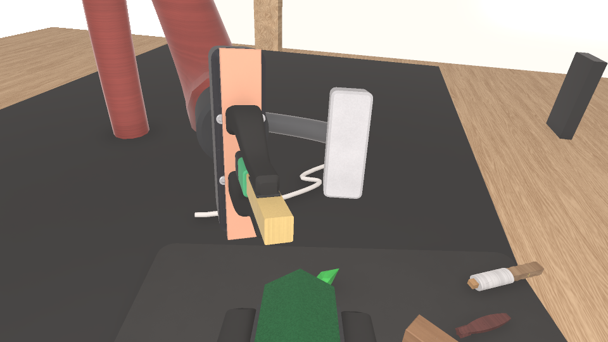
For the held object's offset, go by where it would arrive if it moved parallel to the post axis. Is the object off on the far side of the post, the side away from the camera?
Yes
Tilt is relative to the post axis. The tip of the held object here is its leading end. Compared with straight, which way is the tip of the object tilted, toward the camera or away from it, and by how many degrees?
Away from the camera, 7°
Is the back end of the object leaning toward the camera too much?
Yes
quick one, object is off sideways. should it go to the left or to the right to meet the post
to the right
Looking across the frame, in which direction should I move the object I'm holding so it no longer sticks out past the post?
To the right.
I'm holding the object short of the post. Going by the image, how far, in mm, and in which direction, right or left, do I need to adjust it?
2.6 mm, right
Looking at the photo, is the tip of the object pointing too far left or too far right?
It's pointing too far right.
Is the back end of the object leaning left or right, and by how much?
Left, 15°
